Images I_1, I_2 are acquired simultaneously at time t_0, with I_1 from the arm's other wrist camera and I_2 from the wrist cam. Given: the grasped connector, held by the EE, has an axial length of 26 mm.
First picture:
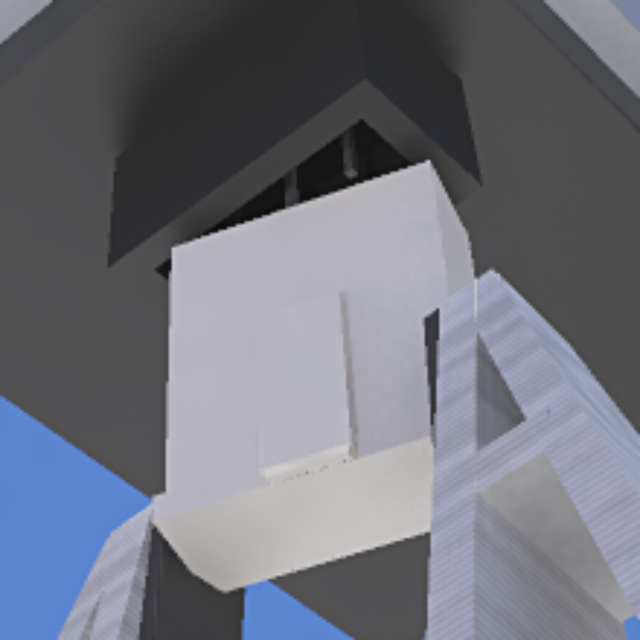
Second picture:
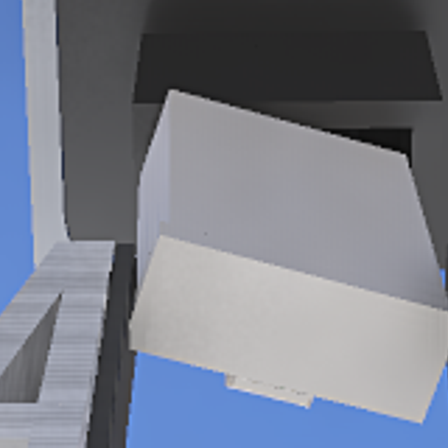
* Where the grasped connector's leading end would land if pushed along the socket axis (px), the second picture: (272, 159)
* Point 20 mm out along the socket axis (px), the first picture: (304, 420)
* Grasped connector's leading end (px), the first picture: (320, 239)
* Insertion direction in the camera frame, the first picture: [-0.06, -0.57, 0.82]
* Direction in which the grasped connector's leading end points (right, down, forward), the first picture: [-0.05, -0.61, 0.79]
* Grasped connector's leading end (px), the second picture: (273, 164)
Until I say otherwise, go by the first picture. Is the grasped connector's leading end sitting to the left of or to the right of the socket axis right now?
Right
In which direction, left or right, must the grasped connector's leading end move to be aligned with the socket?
Left
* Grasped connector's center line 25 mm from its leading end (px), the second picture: (293, 327)
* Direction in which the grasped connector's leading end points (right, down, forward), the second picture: [-0.07, -0.24, 0.97]
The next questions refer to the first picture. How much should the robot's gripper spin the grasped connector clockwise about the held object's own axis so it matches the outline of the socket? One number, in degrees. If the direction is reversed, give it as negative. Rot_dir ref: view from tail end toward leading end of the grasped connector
-18.5
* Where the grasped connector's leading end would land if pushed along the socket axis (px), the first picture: (319, 230)
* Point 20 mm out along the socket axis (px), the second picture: (294, 310)
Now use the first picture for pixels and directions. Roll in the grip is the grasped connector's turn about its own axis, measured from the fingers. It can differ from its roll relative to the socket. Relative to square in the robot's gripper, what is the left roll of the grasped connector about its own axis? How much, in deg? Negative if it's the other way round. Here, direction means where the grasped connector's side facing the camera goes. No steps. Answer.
-18.4
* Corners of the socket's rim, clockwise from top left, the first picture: (153, 269), (361, 118), (436, 185), (230, 329)
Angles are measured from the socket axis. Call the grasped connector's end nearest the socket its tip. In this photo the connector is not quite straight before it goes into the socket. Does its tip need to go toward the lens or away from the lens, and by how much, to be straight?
Away from the lens, 3.3°
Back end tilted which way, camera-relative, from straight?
Away from the camera.
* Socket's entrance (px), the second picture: (287, 175)
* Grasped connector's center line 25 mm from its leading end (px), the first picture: (338, 505)
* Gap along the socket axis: 1.0 mm
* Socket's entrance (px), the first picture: (293, 228)
